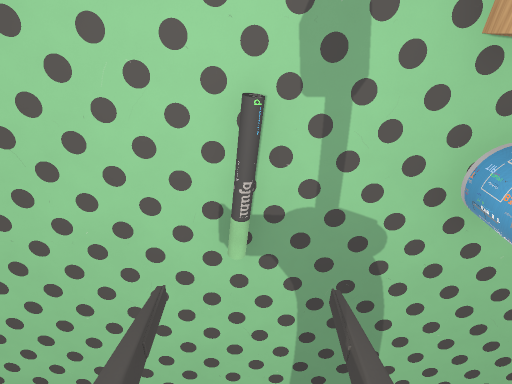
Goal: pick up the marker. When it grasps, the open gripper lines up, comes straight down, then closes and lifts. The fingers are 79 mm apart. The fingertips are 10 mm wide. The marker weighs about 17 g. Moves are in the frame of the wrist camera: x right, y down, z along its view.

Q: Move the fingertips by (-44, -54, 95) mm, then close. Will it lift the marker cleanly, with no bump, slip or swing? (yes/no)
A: no

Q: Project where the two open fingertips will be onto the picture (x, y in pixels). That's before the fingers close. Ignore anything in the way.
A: (146, 184) and (246, 187)

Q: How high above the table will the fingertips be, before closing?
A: 9 mm

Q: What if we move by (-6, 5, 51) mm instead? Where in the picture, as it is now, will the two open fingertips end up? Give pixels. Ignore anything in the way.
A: (180, 274) and (302, 276)

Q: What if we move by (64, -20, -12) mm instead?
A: (304, 256) and (482, 260)
